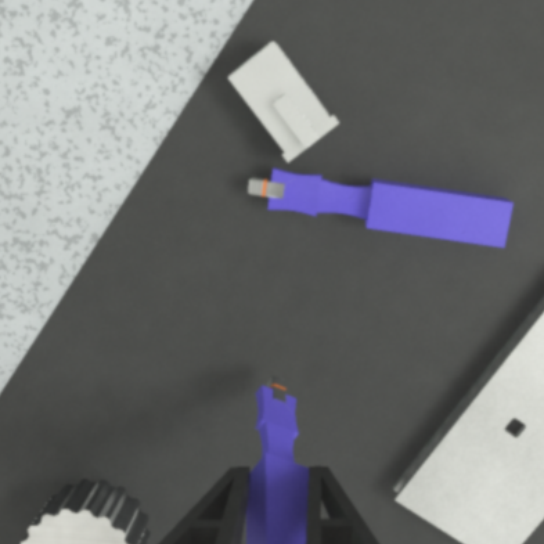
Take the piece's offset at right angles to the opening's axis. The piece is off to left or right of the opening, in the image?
Left
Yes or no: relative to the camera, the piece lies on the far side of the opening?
No
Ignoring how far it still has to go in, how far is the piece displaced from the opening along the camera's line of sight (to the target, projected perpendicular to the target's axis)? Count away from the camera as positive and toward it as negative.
-21.6 mm
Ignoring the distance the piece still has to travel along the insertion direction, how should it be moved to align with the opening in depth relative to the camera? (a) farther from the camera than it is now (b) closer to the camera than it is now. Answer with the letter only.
a
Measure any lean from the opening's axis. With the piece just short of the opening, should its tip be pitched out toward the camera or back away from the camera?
Back away from the camera
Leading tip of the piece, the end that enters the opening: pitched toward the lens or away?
Toward the lens
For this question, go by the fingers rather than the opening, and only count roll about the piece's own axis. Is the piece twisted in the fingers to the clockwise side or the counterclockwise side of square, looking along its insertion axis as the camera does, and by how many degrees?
the clockwise side, 32 degrees
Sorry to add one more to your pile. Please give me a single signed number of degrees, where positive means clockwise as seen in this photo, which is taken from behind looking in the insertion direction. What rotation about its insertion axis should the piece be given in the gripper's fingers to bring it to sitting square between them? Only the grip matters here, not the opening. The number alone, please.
-32
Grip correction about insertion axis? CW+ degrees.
-32°
